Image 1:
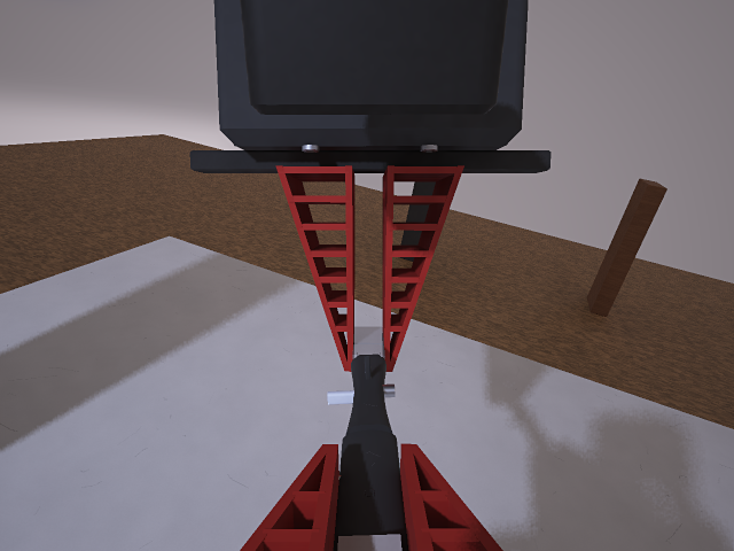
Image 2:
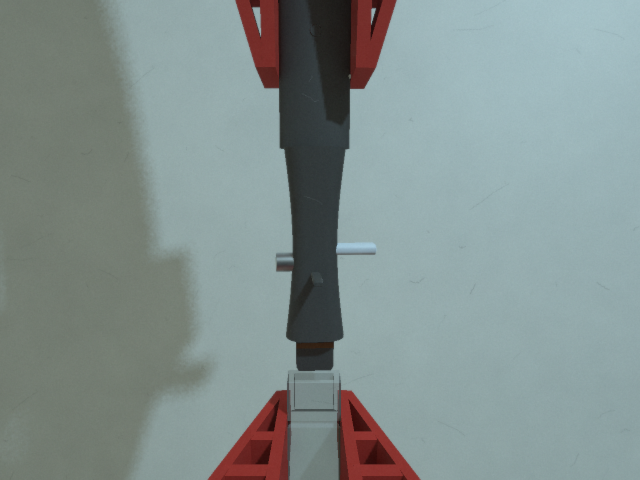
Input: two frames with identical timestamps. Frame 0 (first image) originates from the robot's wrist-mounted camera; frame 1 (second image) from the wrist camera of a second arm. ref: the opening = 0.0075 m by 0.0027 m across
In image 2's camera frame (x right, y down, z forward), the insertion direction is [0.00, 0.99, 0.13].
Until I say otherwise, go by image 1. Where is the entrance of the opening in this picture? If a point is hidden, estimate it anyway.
(368, 362)
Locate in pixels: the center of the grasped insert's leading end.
(368, 356)
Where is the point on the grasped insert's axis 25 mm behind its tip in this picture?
(369, 403)
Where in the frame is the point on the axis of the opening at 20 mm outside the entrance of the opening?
(369, 398)
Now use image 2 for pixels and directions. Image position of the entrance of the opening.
(314, 376)
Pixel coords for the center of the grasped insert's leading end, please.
(314, 368)
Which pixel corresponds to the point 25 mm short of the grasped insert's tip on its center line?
(314, 229)
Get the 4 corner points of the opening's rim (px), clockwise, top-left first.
(294, 372), (333, 372), (334, 379), (294, 379)
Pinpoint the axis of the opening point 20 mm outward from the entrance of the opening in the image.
(314, 273)
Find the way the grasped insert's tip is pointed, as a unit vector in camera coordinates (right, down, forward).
[0.00, 0.99, 0.13]
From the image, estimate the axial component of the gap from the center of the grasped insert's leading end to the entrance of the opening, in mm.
3.3
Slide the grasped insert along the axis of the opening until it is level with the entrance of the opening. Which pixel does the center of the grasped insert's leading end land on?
(314, 386)
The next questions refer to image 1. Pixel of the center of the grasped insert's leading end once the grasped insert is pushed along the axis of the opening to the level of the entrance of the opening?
(368, 351)
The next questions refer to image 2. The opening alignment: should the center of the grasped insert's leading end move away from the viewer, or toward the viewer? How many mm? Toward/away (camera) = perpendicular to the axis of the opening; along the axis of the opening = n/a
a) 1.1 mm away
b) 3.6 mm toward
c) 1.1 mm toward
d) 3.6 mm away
d
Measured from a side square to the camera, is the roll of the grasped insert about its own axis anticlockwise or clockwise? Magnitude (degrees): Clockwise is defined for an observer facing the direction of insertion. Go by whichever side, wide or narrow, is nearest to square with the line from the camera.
3.3 degrees anticlockwise
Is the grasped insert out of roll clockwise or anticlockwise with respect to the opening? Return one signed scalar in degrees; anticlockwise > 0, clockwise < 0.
3.2
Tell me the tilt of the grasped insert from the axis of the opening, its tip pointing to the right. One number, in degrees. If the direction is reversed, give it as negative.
0.0
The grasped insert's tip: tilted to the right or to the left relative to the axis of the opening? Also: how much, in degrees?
0.0 degrees
